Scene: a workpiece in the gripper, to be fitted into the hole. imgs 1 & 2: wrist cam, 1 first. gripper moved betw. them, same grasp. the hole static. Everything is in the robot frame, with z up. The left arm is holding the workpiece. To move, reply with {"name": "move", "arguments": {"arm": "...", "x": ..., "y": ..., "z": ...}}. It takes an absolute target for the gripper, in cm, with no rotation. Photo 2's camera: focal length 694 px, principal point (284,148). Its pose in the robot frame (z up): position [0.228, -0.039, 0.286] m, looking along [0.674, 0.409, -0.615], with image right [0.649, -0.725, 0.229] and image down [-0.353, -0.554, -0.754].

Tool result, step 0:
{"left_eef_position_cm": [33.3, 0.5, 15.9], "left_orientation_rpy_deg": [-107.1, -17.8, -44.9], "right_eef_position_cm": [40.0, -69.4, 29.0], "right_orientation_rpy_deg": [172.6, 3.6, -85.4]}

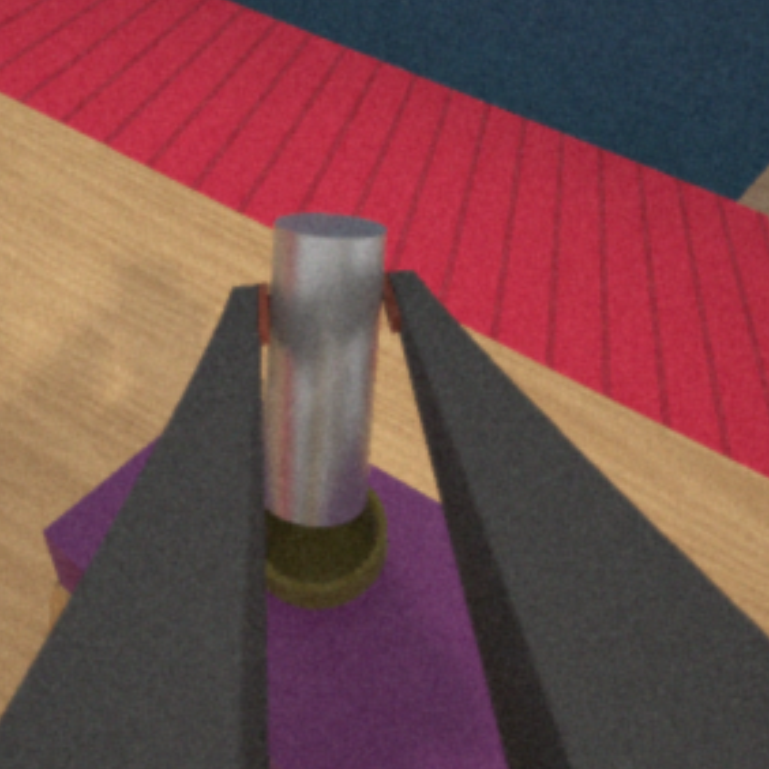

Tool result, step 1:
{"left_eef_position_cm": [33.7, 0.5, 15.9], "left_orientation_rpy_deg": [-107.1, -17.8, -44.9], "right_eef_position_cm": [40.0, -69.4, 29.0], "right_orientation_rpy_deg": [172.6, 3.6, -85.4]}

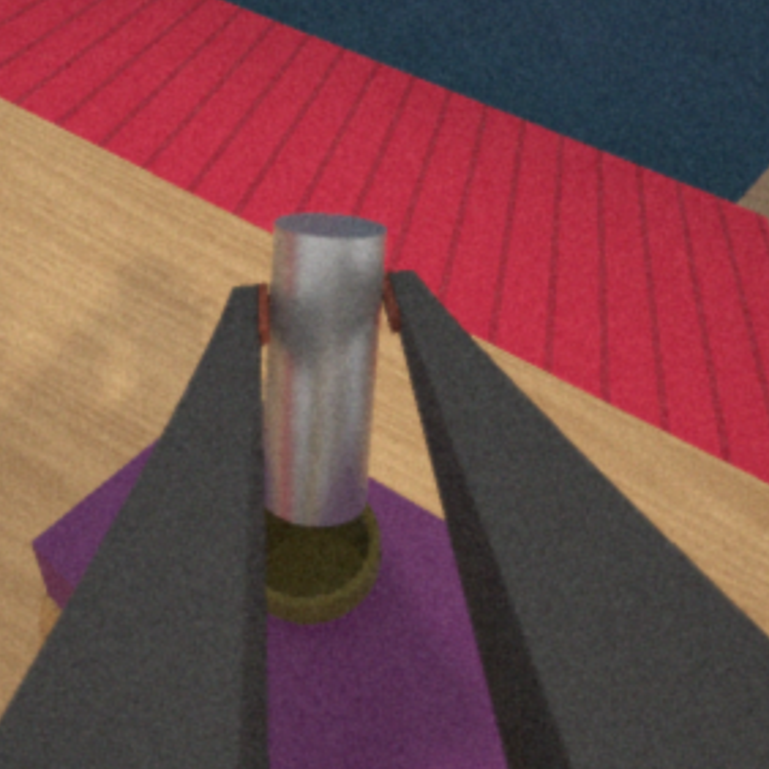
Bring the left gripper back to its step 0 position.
{"name": "move", "arguments": {"arm": "left", "x": 33.3, "y": 0.5, "z": 15.9}}
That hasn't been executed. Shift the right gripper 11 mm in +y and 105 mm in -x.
{"name": "move", "arguments": {"arm": "right", "x": 29.5, "y": -68.3, "z": 29.0}}
